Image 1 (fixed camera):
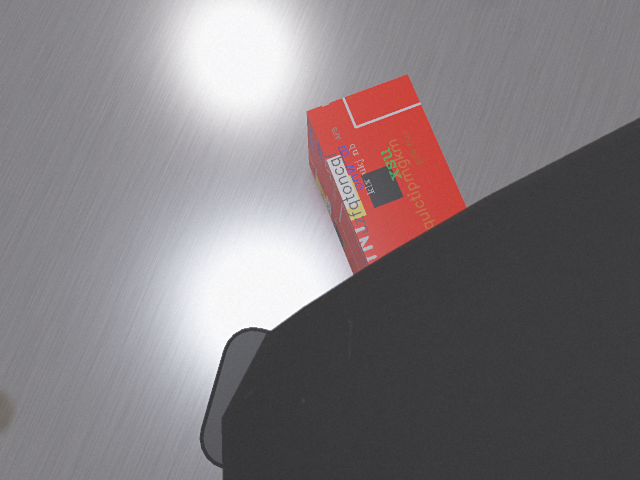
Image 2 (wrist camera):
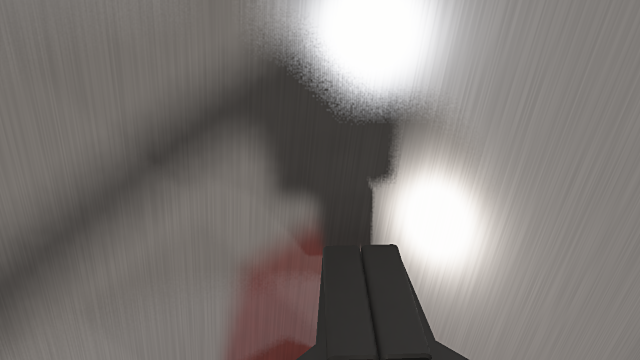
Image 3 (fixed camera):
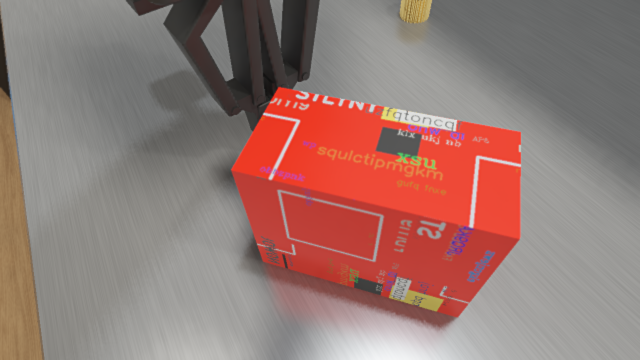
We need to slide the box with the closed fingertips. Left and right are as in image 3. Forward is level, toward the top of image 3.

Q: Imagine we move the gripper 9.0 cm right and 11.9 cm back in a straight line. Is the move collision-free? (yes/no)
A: no
